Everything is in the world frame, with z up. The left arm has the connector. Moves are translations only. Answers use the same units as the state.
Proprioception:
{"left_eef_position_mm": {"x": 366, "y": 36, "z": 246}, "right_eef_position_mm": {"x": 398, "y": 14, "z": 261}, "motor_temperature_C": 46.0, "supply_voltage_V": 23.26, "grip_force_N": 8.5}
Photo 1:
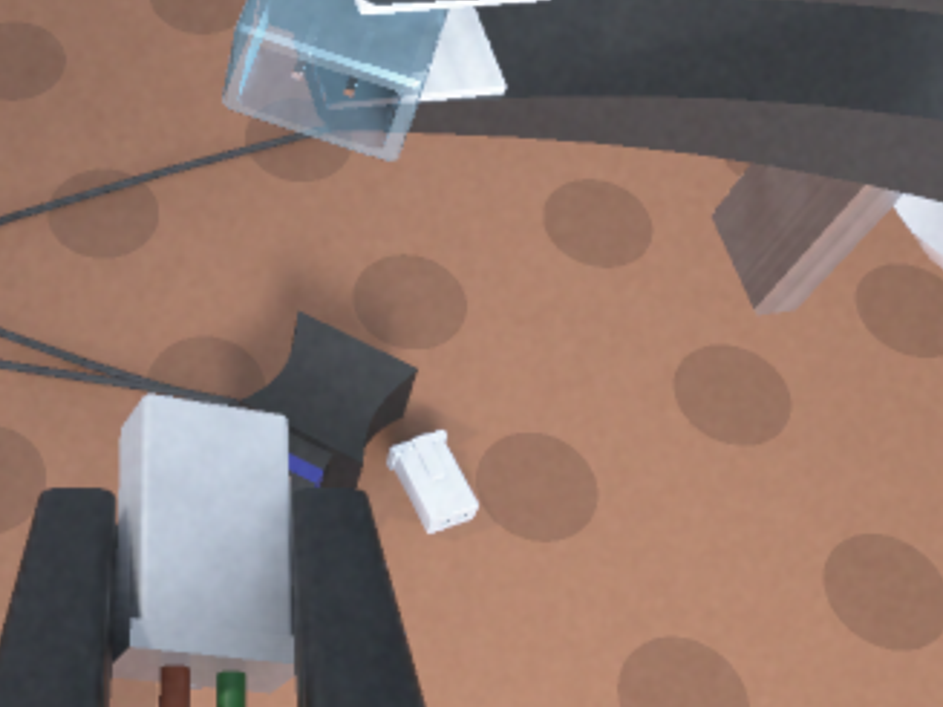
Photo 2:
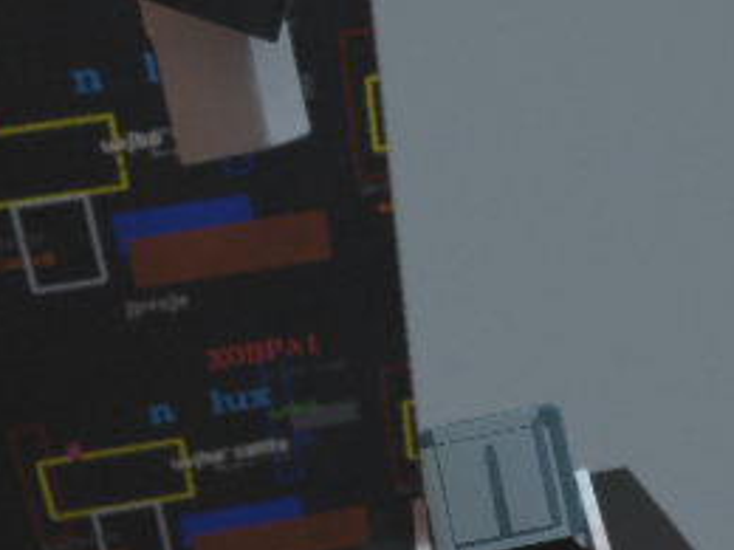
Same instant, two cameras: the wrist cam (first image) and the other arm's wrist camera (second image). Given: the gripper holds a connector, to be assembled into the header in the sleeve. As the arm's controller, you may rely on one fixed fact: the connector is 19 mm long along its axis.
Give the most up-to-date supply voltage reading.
23.26 V
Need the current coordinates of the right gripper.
{"x": 398, "y": 14, "z": 261}
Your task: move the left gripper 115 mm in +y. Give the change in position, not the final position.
{"x": 0, "y": 115, "z": 0}
